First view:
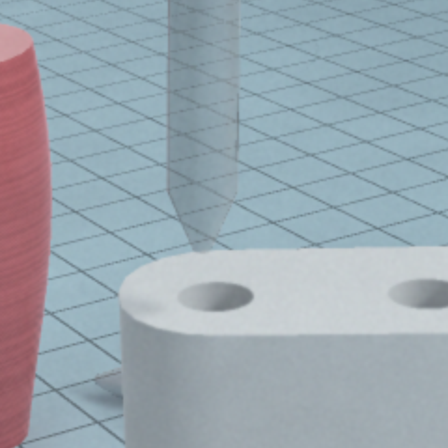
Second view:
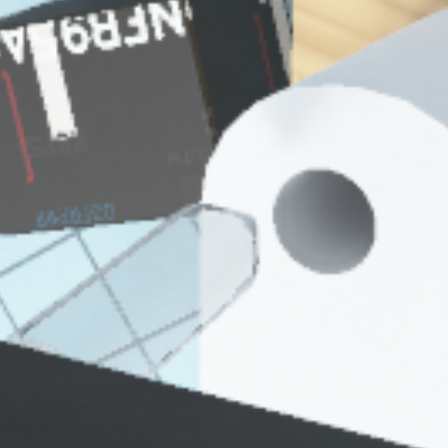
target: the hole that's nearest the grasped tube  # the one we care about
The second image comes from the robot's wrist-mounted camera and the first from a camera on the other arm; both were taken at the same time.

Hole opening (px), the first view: [215, 296]
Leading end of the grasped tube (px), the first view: [201, 250]
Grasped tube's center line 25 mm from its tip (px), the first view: [203, 41]
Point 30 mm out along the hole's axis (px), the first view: [210, 56]
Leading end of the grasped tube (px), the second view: [245, 224]
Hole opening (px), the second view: [323, 221]
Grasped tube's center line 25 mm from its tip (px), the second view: [107, 336]
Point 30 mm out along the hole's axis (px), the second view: [150, 338]
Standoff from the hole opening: 7.4 mm
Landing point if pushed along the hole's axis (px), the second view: [284, 200]
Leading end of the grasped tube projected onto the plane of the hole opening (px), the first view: [203, 308]
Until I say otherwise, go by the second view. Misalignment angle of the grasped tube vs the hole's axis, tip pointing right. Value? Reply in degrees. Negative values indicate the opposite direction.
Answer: -4
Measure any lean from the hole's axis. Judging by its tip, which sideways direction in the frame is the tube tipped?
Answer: Left
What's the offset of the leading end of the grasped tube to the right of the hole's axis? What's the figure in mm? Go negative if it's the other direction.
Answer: -3.6
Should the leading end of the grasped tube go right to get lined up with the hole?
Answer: Yes
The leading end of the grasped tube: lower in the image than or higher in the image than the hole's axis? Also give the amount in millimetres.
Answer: Higher, 1.3 mm
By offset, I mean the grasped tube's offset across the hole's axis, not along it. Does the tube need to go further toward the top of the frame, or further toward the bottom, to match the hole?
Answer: Further toward the bottom
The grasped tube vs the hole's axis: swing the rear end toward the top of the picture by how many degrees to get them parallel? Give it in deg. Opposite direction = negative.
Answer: 2
